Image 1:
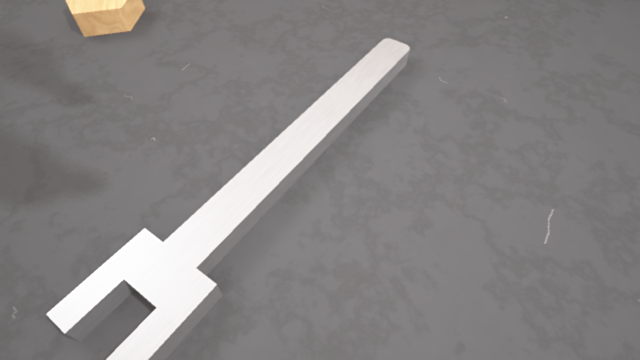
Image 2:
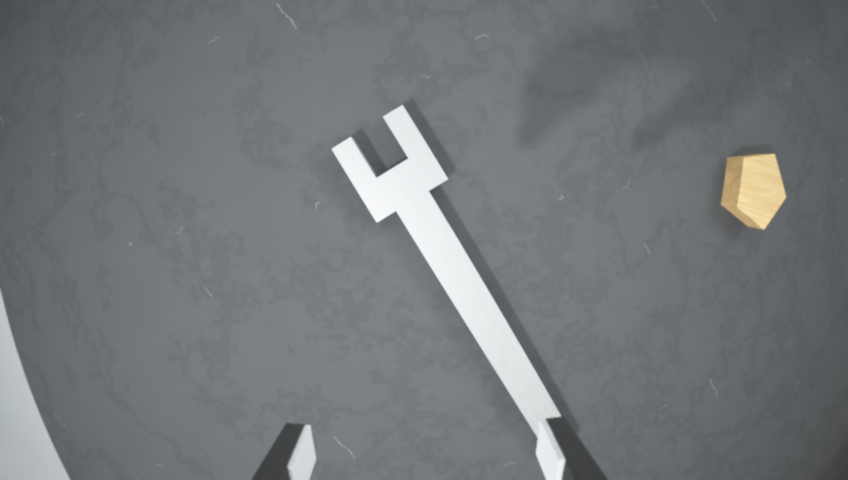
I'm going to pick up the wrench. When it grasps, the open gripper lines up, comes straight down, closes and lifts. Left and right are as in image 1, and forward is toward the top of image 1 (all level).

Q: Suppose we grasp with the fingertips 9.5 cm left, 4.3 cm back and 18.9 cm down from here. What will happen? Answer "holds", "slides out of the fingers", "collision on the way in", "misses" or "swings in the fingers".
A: swings in the fingers
